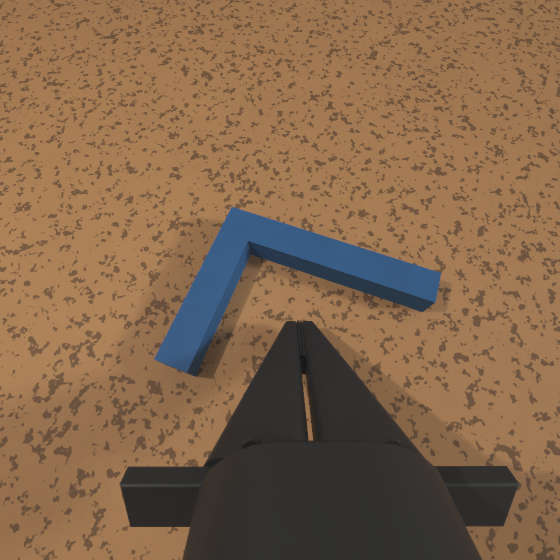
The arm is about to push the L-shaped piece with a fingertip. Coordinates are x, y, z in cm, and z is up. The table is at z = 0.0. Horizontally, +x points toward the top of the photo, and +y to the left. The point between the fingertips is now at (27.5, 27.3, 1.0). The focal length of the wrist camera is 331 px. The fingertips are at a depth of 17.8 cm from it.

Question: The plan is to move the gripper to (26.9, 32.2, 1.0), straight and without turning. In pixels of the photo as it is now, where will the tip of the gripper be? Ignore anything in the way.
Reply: (206, 339)

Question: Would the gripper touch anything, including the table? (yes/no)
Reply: yes
